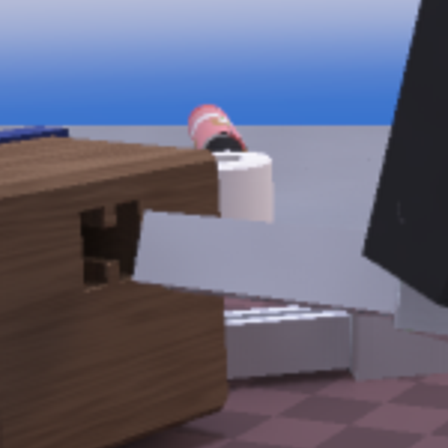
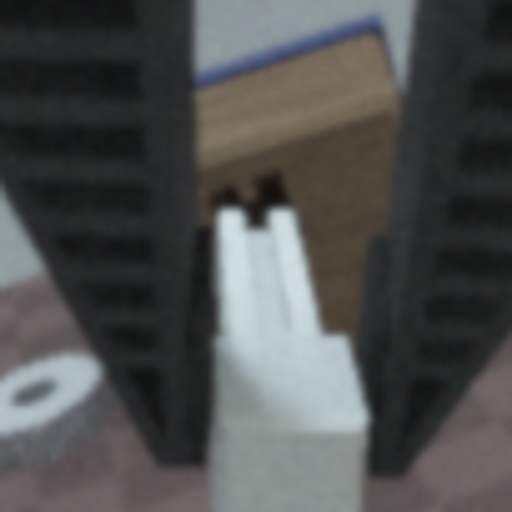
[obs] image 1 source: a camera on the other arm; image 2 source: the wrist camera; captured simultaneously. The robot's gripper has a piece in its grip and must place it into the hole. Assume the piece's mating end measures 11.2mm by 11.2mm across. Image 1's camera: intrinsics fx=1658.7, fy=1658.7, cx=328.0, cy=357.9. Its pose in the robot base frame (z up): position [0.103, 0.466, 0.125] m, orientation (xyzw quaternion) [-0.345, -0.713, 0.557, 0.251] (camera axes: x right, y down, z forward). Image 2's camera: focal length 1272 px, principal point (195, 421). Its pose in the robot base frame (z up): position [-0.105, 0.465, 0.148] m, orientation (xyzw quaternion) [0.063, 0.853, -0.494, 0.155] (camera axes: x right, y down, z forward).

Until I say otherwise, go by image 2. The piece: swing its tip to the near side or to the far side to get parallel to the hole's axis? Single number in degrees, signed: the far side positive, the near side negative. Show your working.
If it were straight, the piece would be seen about 22° from end-on
It's seen about 21° from end-on
Its back end leans 22 - 21 = 1° to the near side, so its tip points to the far side
Final answer: -1
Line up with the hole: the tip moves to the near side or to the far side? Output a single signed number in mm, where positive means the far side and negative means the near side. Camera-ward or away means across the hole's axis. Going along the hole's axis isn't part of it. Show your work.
Image 2: tip at (254, 244), hole at (254, 218)
Image 1: tip at (160, 251), hole at (112, 244)
Let g be the gap along the axis, d the offset away from image 2's camera, and s the offset to the right in image 2
s ≈ 0.0 mm
In image 2 it looks 4.0 mm out along the axis: 0.36 g + 0.93 d = 4.0
In image 1 it looks 7.7 mm out along the axis: 0.69 g - 0.04 d + 0.72 s = 7.7
Solving: g = 11.2 mm, d = 0.0 mm
Final answer: 0.0
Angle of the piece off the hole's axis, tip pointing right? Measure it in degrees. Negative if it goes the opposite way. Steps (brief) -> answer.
Tip at (254, 244)
50 mm back along its center line: (276, 389)
If it were straight, that would be at (251, 399)
The difference has a component of 24.0 px right
At about 8.13 px/mm, that's 24.0 / 8.13 = 3.0 mm
Its back end leans asin(3.0 / 50) = 3° that way, so its tip points left
Final answer: -3
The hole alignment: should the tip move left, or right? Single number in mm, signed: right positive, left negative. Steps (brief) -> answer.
Tip at (254, 244), hole at (254, 218)
Gap along the axis ≈ 11.1 mm
Pushed straight in, it lands at (254, 218)
Its miss has a component of 0.1 px right
Scale that way ≈ 6.07 px/mm
Offset = 0.1 / 6.07 = 0.0 mm
Final answer: 0.0
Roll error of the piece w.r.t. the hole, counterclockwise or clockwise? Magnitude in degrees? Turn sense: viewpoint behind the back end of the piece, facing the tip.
clockwise, 20°
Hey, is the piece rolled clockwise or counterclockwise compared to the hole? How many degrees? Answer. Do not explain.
clockwise, 20°
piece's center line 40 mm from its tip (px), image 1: (366, 274)
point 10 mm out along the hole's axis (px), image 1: (155, 251)
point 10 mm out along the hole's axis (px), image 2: (254, 241)
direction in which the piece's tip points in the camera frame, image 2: [-0.01, -0.48, 0.88]
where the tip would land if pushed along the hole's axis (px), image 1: (112, 244)
